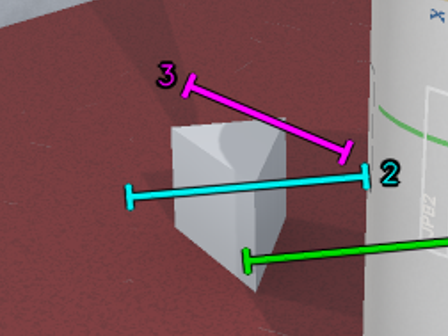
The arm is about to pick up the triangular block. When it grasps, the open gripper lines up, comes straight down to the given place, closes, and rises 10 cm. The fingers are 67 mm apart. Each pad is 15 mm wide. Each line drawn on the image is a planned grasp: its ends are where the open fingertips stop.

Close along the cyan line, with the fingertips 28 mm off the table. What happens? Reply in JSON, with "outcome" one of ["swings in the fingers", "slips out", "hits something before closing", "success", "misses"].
{"outcome": "success"}
